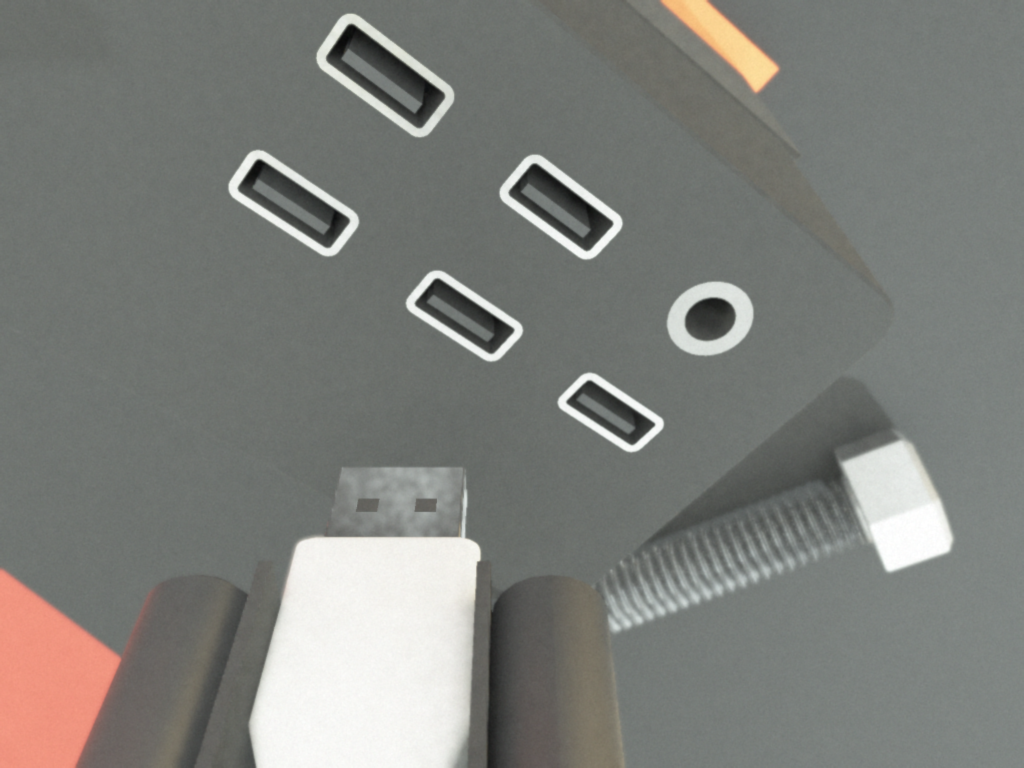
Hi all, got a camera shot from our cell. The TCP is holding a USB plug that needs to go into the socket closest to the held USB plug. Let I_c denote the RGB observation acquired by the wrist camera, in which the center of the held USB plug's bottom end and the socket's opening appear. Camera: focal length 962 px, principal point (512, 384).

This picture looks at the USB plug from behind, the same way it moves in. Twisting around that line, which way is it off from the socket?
Counterclockwise.

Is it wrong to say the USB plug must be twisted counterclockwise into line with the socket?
Yes

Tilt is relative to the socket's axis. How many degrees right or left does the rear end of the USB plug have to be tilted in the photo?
2° right.

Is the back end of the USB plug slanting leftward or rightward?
It slants leftward.

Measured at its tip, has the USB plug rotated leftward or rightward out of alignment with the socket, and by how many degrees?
Rightward, 2°

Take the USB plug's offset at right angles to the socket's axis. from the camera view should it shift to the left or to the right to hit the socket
to the right
